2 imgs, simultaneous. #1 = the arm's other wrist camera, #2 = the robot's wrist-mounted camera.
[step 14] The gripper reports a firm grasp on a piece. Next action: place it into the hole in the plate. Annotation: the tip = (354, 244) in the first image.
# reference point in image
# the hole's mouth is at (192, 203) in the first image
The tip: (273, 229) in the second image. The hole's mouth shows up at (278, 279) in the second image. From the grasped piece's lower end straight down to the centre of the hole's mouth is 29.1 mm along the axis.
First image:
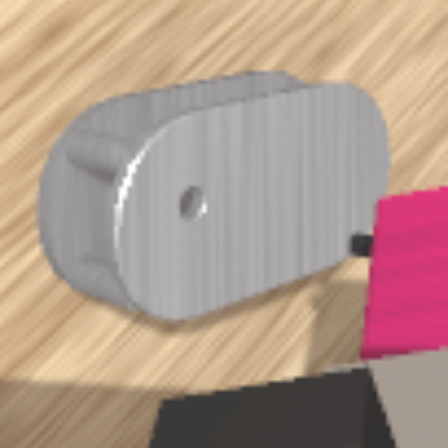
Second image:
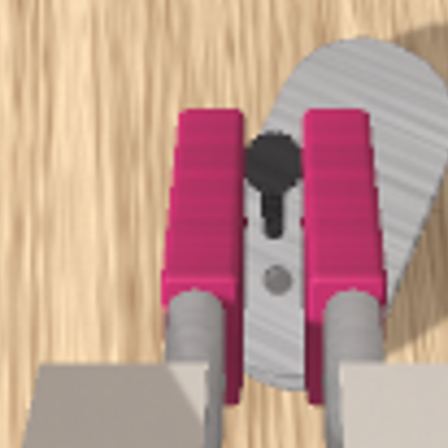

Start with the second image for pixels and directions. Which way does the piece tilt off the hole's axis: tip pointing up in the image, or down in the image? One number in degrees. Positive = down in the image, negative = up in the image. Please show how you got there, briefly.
Tip at (273, 229)
20 mm back along its center line: (273, 170)
If it were straight, that would be at (268, 187)
The difference has a component of 17.5 px up in the image
At about 8.34 px/mm, that's 17.5 / 8.34 = 2.1 mm
Its back end leans asin(2.1 / 20) = 6° that way, so its tip points down in the image
So: 6
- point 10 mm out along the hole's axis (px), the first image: (243, 217)
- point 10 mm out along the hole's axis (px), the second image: (276, 265)
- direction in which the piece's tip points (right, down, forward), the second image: [0.00, 0.53, 0.85]
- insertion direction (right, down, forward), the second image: [0.03, 0.44, 0.90]
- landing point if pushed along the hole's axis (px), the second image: (279, 276)
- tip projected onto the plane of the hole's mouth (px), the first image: (195, 202)
